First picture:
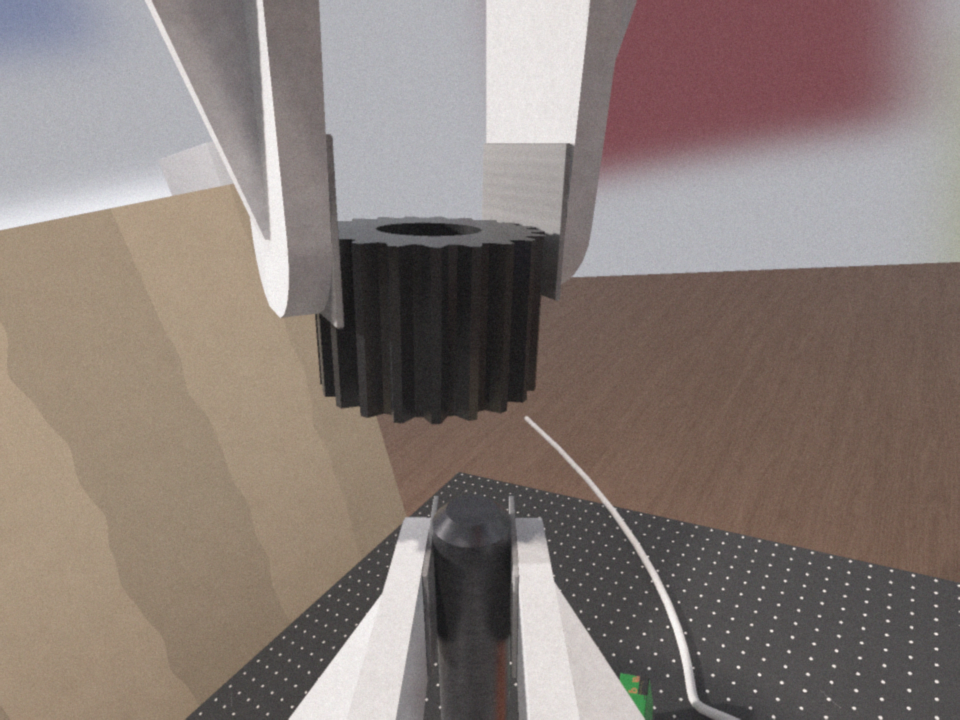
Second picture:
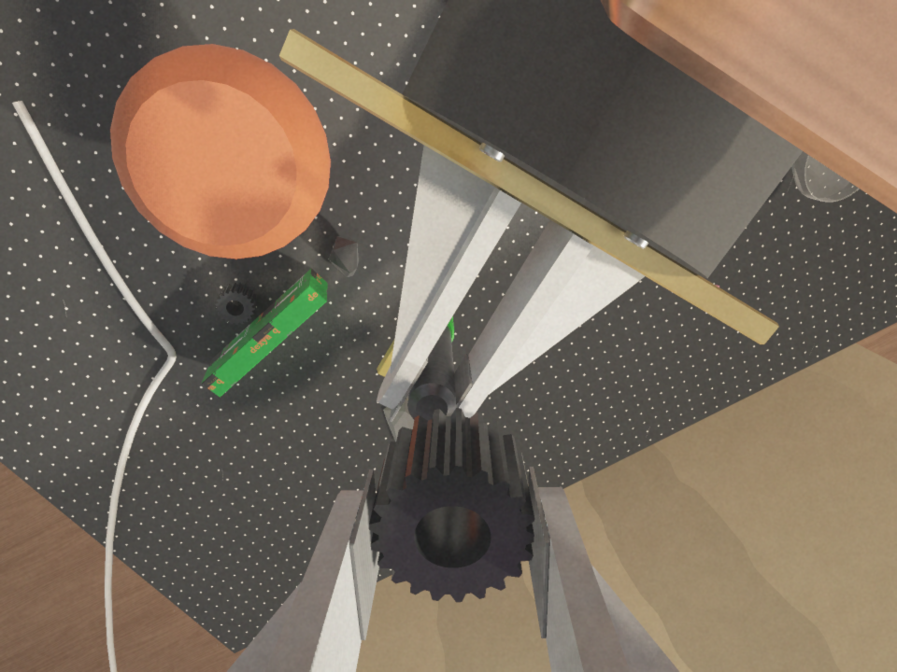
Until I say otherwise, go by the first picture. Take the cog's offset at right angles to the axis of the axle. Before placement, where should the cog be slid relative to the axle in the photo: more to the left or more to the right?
It should be slid more to the right.
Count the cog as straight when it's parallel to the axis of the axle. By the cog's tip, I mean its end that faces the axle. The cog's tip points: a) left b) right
a
